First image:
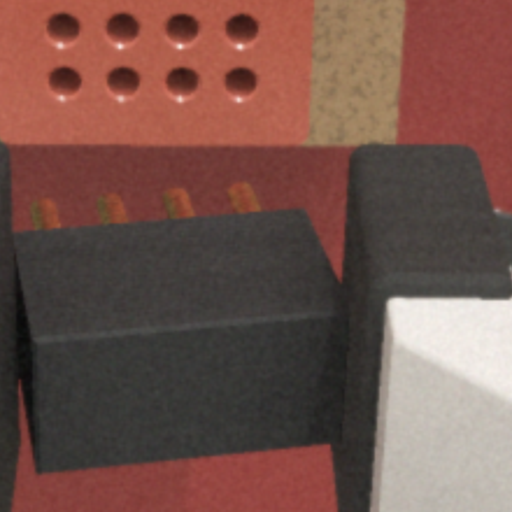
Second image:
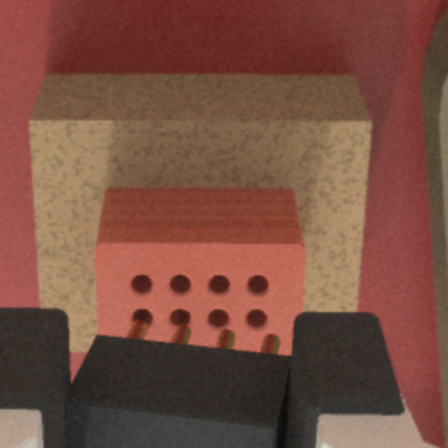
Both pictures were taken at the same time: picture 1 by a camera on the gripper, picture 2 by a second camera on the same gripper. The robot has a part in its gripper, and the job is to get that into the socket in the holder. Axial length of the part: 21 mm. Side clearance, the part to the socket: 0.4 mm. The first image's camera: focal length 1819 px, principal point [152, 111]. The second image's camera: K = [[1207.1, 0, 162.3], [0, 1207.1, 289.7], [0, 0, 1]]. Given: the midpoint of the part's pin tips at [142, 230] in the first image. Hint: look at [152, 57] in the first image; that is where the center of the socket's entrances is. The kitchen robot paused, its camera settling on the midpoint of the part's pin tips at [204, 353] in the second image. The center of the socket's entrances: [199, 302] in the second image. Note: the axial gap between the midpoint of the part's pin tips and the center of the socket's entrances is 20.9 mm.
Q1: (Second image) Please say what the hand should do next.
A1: Tilt the part's rear end 11° right, pivoting on its leading end. Shift the part 0.5 mm left and 4.5 mm farther from the camera. Then guide it straight in.
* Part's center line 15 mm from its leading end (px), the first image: [176, 341]
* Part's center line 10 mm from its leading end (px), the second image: [188, 399]
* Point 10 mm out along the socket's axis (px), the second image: [200, 340]
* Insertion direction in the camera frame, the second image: [0.02, -0.46, 0.89]
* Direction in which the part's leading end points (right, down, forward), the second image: [0.21, -0.45, 0.87]
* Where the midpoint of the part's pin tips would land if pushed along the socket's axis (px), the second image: [203, 271]
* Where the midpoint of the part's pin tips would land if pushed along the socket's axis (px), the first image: [148, 104]
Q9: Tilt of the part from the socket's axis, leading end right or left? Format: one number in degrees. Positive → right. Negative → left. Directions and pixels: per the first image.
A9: -11
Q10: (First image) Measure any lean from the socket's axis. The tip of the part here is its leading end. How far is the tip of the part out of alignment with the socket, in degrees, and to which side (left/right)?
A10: 11 degrees, left
